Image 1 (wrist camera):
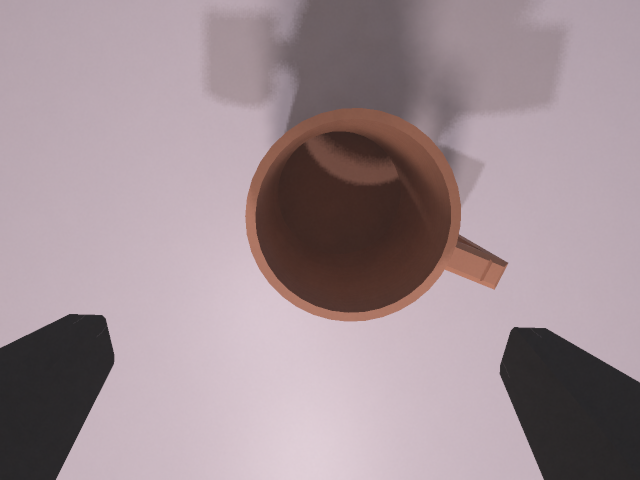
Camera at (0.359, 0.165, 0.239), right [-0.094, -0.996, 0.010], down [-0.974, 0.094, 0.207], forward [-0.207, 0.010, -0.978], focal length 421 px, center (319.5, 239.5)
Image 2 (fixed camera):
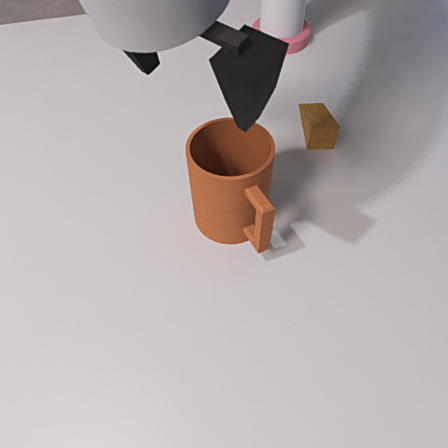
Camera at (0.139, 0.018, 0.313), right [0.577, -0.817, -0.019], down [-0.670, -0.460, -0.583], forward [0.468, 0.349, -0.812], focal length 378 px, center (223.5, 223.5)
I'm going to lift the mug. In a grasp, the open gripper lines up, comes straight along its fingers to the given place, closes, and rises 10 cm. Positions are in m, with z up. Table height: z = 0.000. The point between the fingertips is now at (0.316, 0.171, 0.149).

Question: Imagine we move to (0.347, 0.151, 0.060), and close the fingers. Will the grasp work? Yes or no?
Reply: Yes

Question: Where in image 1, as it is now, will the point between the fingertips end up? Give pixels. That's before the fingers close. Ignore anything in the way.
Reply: (353, 177)

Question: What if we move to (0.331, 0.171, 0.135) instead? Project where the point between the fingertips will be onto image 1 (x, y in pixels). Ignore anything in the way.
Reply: (305, 264)

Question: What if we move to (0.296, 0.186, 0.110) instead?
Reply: (271, 350)
